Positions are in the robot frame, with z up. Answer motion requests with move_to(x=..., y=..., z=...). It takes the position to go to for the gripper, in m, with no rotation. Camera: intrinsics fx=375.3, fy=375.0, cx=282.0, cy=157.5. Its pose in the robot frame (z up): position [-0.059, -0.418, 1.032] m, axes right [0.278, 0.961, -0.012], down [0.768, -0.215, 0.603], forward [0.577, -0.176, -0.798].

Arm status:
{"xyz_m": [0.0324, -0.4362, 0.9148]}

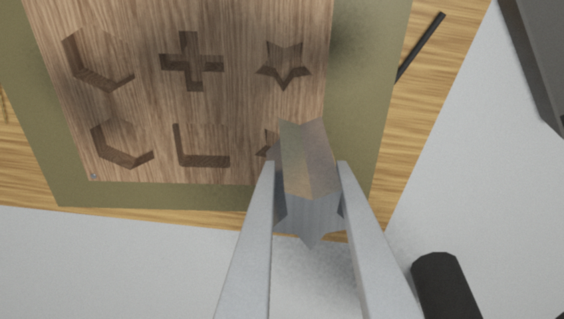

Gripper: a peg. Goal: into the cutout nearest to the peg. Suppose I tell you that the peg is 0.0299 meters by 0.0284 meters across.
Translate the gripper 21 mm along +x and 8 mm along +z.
move_to(x=0.0534, y=-0.4362, z=0.9228)

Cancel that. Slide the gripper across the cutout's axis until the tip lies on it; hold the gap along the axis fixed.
move_to(x=0.0300, y=-0.4433, z=0.9148)
